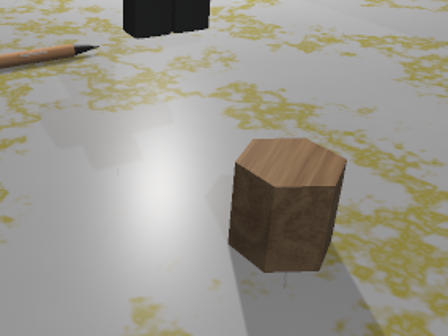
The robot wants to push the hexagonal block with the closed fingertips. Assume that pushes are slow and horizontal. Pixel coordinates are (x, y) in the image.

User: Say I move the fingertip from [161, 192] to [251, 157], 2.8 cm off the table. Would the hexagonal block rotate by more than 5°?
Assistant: Yes.
